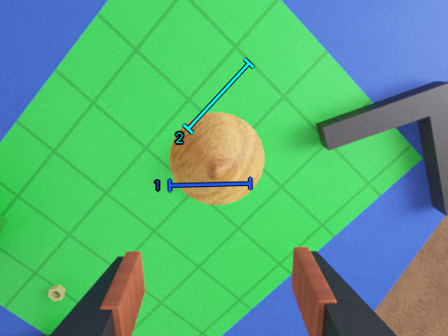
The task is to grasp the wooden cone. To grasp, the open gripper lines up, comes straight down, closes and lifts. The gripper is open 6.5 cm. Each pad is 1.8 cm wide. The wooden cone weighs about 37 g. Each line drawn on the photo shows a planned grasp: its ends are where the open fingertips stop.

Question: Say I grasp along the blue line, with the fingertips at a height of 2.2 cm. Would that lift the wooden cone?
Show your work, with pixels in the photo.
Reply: Open fingertips: (169, 185) and (250, 183)
Way in: clear.
The fingers overlap it by 1.0 cm from their tips.
They meet a corner or a slope.
That's too steep for friction to hold.
Answer: No
